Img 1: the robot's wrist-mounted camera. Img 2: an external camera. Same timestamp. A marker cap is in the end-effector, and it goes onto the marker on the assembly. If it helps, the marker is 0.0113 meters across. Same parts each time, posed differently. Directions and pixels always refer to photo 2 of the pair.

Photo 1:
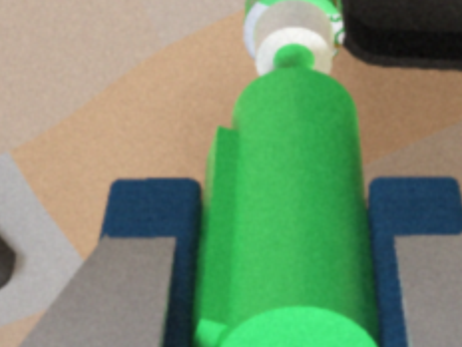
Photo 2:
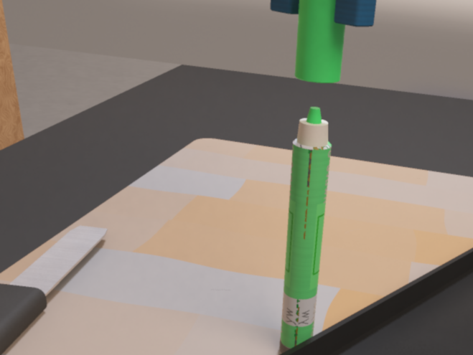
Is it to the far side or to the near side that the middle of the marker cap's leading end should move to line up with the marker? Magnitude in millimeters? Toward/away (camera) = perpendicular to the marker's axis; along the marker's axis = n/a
0.0 mm
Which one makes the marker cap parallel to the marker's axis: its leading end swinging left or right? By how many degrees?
0°
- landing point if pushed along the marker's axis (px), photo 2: (315, 108)
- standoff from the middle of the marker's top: 10.1 mm

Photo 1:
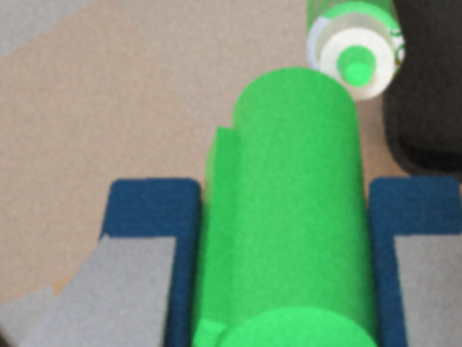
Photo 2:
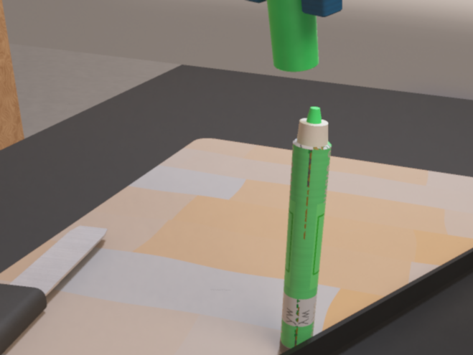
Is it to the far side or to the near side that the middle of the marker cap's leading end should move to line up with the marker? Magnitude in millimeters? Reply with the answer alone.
near side, 3.8 mm
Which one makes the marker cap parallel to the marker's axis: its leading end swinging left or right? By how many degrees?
left, 8°
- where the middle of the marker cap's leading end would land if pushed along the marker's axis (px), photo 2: (293, 103)
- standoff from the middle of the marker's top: 13.7 mm

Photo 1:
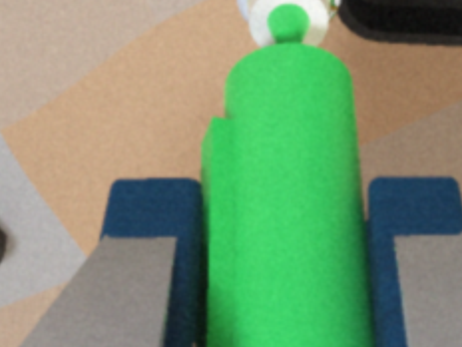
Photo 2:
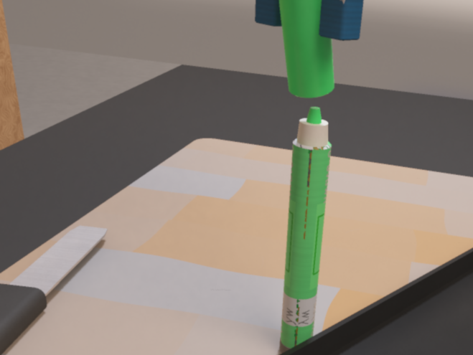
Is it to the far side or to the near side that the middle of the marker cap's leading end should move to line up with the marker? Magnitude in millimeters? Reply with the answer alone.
far side, 2.0 mm
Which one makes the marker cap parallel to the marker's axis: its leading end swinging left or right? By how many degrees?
left, 9°
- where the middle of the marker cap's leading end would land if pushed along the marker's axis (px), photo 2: (309, 108)
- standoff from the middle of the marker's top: 7.1 mm
